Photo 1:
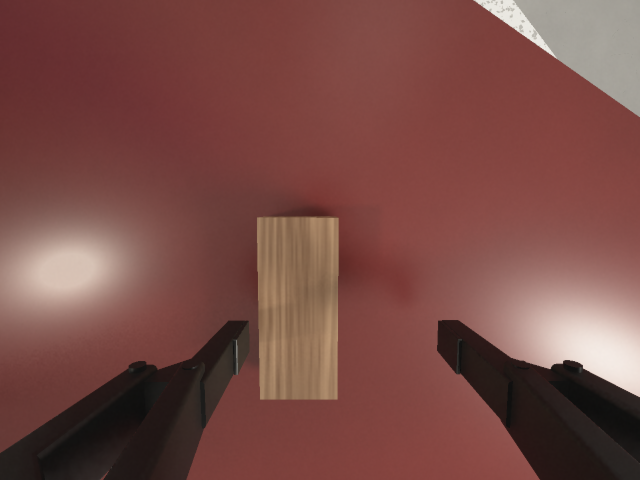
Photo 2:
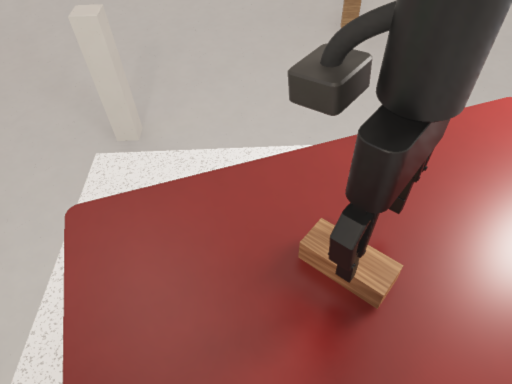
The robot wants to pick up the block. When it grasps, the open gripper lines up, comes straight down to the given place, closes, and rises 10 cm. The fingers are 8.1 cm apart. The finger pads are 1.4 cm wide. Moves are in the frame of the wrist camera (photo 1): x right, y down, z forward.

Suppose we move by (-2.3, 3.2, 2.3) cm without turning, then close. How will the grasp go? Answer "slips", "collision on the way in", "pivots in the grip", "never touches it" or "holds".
holds

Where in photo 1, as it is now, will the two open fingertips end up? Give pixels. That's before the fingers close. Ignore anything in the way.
(213, 385) and (374, 385)

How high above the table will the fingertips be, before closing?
1.3 cm

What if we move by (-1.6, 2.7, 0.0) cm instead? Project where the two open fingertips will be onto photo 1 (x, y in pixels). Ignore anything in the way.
(213, 398) and (401, 398)

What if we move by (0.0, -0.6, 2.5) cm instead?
(260, 308) and (419, 308)

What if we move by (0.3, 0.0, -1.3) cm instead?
(250, 345) and (457, 345)

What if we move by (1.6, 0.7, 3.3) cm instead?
(292, 330) and (444, 330)
